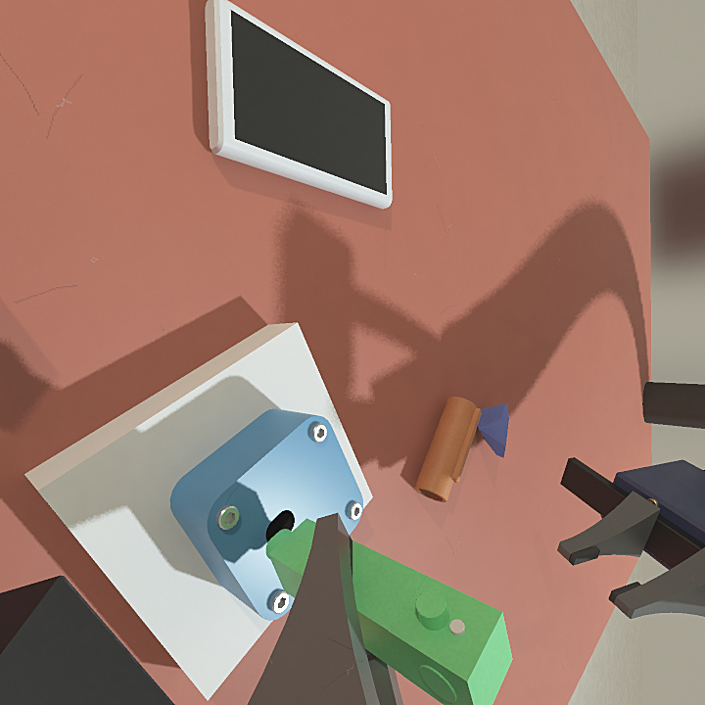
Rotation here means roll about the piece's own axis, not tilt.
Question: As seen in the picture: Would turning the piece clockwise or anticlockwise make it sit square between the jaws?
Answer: anticlockwise
